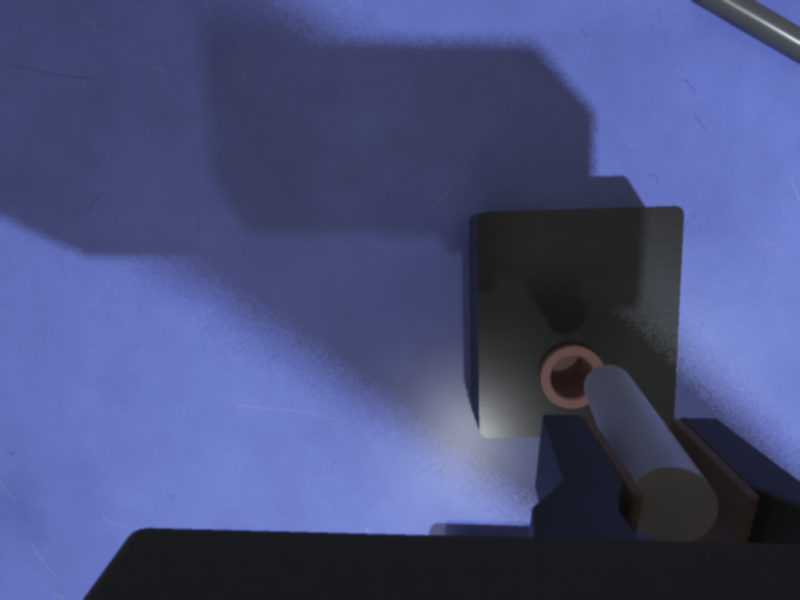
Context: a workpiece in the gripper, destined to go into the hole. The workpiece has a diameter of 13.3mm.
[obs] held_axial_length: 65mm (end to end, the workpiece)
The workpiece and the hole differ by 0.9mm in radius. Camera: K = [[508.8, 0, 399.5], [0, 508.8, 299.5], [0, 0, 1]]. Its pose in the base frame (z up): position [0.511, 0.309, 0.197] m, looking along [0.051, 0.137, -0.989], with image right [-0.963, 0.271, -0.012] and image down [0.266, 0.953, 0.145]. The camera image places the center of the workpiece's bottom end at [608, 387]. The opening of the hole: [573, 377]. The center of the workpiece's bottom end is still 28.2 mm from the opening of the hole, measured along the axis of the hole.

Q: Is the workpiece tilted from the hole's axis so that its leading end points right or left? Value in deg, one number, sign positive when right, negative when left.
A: +13
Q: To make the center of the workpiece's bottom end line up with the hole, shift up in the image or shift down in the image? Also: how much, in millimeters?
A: down, 5.9 mm
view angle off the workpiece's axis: 19°
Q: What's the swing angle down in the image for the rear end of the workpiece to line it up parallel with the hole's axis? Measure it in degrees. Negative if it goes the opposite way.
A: 0
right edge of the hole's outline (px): [595, 377]
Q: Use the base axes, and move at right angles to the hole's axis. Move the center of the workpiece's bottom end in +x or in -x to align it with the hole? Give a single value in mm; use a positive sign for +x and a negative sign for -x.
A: +2.2
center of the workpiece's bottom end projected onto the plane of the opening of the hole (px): [575, 361]
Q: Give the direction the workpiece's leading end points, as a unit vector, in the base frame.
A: [-0.21, 0.07, -0.98]
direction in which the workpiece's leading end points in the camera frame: [0.23, -0.13, 0.96]
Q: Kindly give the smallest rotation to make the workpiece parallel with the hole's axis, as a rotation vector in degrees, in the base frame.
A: [-4, -12, 0]
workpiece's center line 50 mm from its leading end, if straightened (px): [711, 470]
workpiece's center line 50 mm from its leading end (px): [650, 465]
